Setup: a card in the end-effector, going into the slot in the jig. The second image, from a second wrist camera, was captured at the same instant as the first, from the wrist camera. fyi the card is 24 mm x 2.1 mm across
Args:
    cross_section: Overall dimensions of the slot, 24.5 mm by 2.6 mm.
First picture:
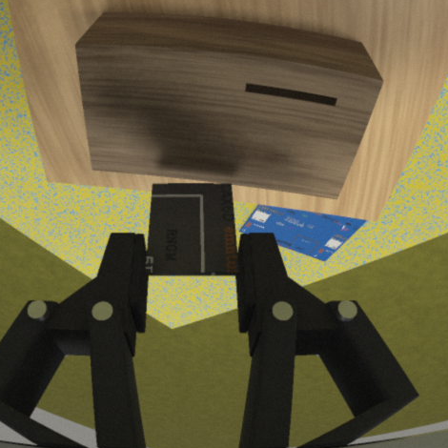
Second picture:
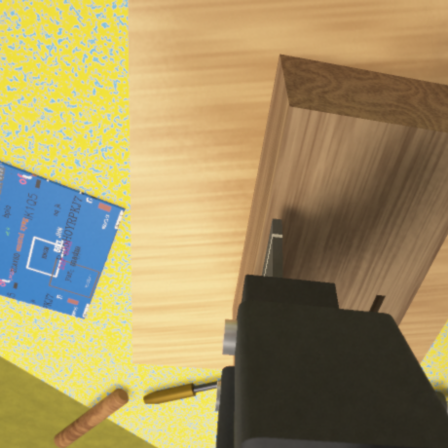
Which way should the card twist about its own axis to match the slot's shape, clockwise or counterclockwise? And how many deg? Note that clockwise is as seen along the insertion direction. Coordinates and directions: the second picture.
Clockwise, 3 degrees
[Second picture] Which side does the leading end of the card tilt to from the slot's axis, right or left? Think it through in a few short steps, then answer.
Leading end at x=269, y=257
10 mm back along its center line: x=269, y=290
If it were straight, that would be at x=272, y=286
The difference has a component of 3.7 px left
At about 4.47 px/mm, that's 3.7 / 4.47 = 0.8 mm
Its rear end leans asin(0.8 / 10) = 5° that way, so its leading end points right
Answer: Right
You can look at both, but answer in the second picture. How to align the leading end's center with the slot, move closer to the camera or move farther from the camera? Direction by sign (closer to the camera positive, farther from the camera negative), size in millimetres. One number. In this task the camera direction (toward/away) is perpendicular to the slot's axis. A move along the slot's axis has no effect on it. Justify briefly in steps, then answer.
The second picture: leading end at x=269, y=257, slot at x=366, y=326
The first picture: leading end at x=191, y=185, slot at x=291, y=94
Let g be the gap along the axis, d the offset away from the second picture's camera, and s the offset to the right in the second picture
s ≈ -21.2 mm
In the second picture it looks -21.2 mm out along the axis: 0.74 g + 0.66 d + 0.06 s = -21.2
In the first picture it looks -33.6 mm across the axis (right is positive): 1.0 d - 0.06 s = -33.6
Solving: g = 4.2 mm, d = -34.9 mm
Answer: -34.9
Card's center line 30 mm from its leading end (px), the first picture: x=192, y=267
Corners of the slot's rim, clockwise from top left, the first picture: x=246, y=83, x=337, y=98, x=334, y=106, x=244, y=91
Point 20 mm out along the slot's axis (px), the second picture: x=380, y=382
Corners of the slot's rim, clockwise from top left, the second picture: x=376, y=294, x=385, y=295, x=357, y=354, x=349, y=354
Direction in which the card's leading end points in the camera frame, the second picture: [0.00, -0.82, 0.57]
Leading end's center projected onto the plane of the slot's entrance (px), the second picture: x=268, y=245
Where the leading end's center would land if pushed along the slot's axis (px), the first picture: x=193, y=175
